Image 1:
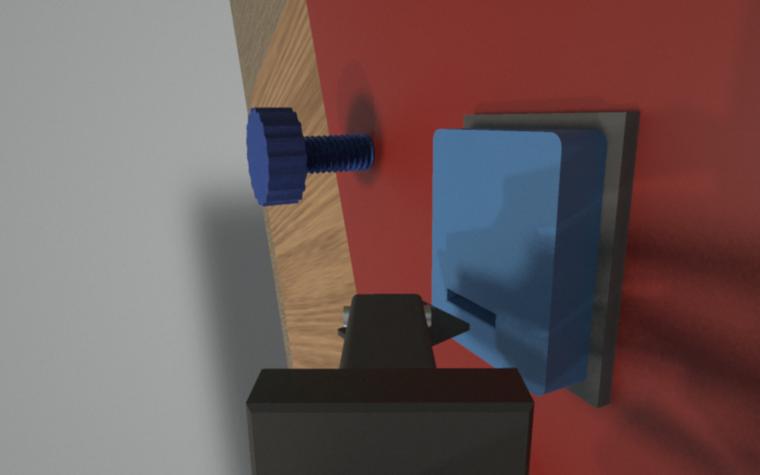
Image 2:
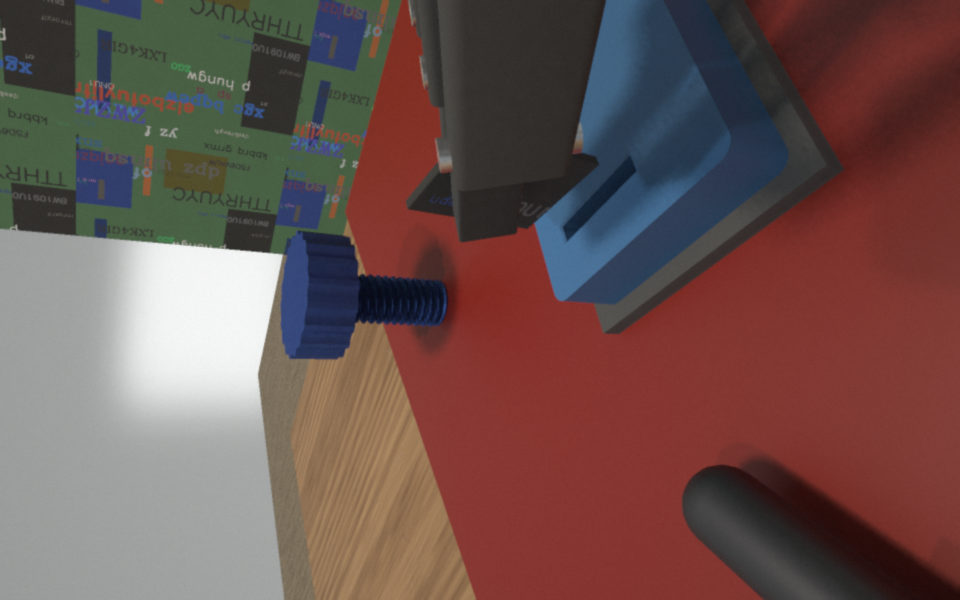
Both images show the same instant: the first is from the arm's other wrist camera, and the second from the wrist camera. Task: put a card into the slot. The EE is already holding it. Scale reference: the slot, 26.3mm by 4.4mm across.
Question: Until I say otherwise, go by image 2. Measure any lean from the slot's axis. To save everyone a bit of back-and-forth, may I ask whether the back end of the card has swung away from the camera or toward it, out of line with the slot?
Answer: Toward
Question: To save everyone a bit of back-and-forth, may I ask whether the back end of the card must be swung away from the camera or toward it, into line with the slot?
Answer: Away
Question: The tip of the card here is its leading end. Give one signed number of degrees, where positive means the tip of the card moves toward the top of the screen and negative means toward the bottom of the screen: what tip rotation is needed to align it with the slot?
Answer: 1.9
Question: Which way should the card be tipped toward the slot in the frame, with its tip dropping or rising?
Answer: rising
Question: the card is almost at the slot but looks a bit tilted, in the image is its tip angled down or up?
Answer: its tip is angled down.
